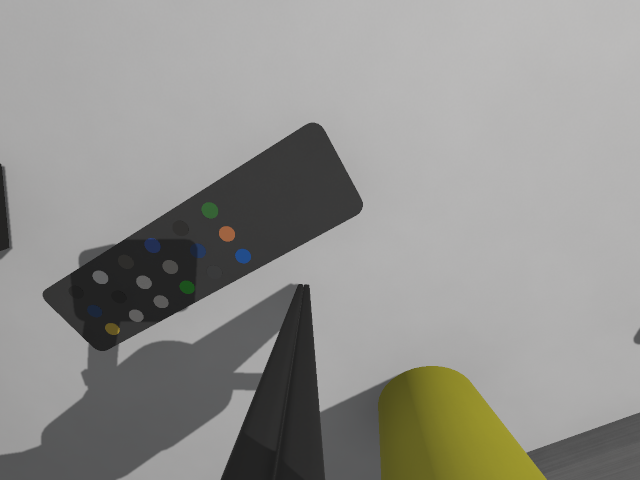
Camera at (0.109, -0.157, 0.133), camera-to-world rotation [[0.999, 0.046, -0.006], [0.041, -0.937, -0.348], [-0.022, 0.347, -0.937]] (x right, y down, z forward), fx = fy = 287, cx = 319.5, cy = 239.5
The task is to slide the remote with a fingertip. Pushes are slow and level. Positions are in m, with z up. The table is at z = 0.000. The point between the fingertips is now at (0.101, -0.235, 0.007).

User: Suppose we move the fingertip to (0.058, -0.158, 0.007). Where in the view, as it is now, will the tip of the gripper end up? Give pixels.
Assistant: (203, 132)

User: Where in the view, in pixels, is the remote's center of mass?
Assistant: (198, 247)

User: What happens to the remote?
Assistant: It slides, and turns counterclockwise by about 45° (seen from above).

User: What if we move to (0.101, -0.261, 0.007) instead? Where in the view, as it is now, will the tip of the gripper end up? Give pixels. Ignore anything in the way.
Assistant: (302, 340)

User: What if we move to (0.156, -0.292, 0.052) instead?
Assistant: (421, 476)
